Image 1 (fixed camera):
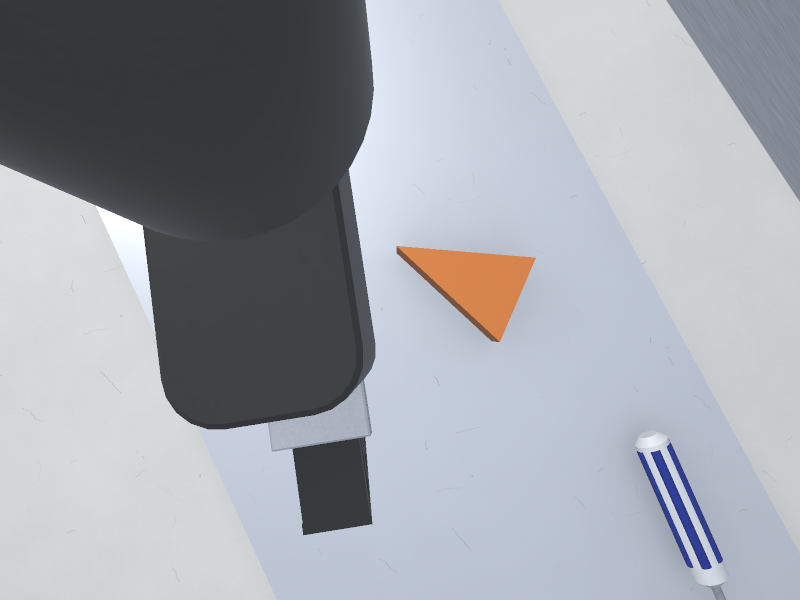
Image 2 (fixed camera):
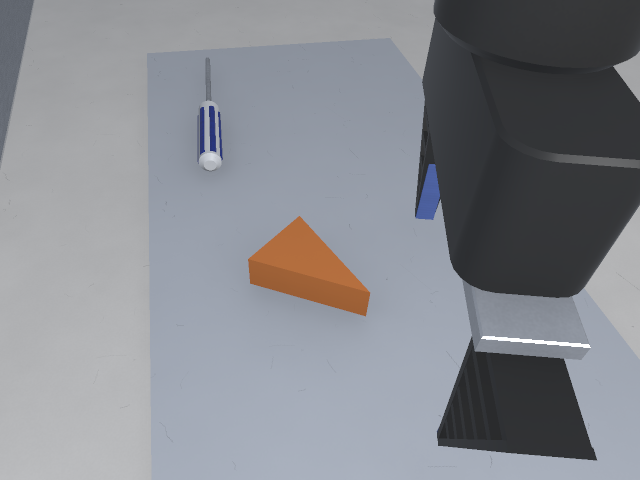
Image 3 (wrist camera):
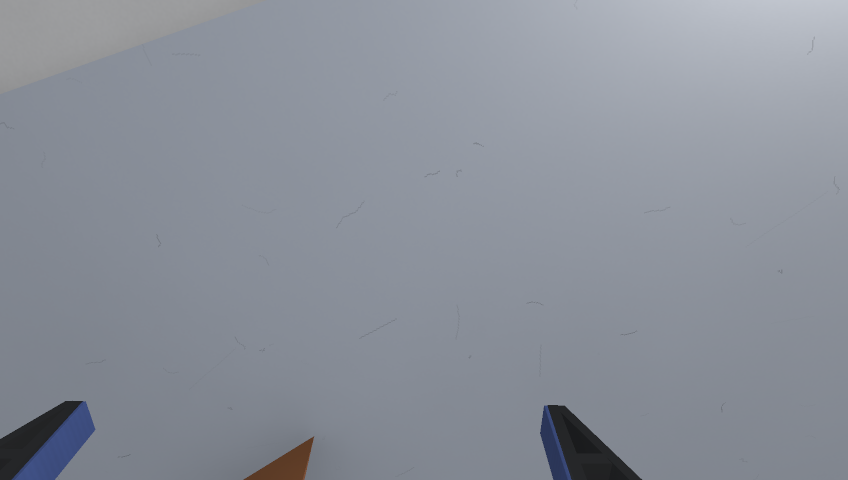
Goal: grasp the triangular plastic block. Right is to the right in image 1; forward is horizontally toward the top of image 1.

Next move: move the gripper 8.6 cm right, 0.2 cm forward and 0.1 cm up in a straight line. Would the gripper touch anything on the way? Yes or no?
No
